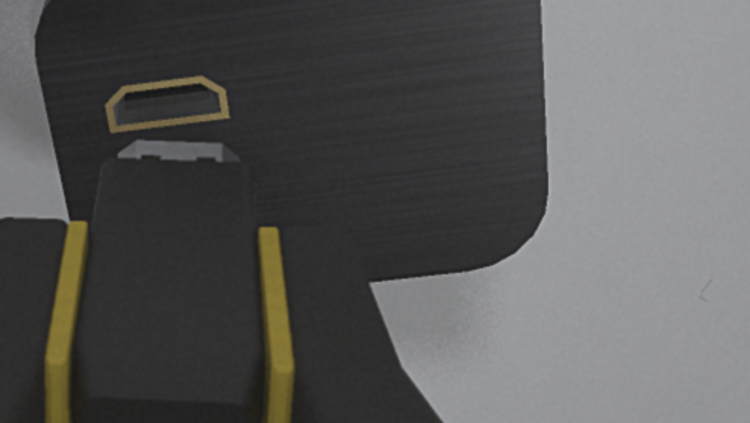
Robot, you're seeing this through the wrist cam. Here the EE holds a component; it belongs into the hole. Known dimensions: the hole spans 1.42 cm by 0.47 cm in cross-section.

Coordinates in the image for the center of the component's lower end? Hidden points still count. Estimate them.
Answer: (178, 158)
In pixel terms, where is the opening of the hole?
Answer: (165, 103)
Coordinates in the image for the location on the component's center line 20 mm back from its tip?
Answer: (173, 254)
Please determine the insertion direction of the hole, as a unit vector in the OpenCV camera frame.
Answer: [0.03, -0.39, 0.92]
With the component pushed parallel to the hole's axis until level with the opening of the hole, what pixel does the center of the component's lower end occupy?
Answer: (180, 79)
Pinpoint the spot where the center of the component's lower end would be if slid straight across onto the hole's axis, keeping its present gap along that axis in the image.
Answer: (162, 184)
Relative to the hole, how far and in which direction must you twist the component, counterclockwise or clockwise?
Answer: Twist it 10° counterclockwise.
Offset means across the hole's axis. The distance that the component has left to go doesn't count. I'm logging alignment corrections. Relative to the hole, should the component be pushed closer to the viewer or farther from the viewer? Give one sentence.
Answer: It should be pushed farther from the viewer.
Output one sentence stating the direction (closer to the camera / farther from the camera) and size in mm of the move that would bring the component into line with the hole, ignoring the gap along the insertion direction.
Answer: Move it 3.6 mm farther from the camera.
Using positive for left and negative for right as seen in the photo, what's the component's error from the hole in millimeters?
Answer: -1.8 mm
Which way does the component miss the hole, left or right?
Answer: right
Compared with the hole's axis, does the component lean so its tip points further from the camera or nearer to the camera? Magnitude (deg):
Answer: 0°
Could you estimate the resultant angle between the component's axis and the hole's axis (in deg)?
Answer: 1
